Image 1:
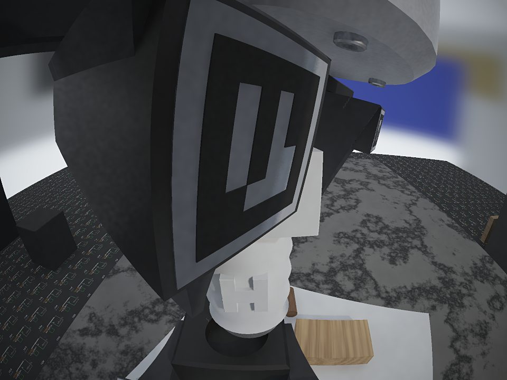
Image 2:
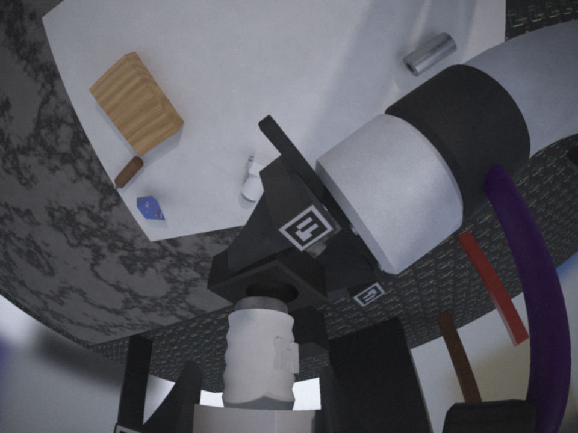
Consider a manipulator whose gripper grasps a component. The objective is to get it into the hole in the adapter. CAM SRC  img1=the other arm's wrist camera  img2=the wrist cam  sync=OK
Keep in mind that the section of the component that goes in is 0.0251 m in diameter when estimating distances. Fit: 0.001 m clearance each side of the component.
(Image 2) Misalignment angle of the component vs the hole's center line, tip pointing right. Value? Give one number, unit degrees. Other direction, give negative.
0
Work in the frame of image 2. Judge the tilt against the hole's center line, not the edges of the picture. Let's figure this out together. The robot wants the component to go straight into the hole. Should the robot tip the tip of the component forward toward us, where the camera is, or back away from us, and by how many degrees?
Back away from us, 2 degrees.
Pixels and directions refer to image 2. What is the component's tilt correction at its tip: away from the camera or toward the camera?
The tip needs 2° away from the camera.
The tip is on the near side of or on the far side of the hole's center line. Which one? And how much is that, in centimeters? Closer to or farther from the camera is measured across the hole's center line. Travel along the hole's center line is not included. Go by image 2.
near side, 0.32 cm
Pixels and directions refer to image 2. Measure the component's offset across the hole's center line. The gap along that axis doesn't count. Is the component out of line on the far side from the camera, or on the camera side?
On the camera side, 3.2 mm.
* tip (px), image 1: (249, 315)
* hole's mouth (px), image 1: (236, 331)
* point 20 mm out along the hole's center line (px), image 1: (234, 300)
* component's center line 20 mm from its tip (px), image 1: (247, 279)
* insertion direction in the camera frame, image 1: [0.00, 0.95, 0.32]
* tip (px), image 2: (261, 306)
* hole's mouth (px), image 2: (272, 293)
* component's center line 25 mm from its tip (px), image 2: (259, 356)
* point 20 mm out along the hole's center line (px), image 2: (271, 330)
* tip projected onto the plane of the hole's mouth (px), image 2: (262, 290)
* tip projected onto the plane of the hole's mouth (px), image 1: (249, 328)
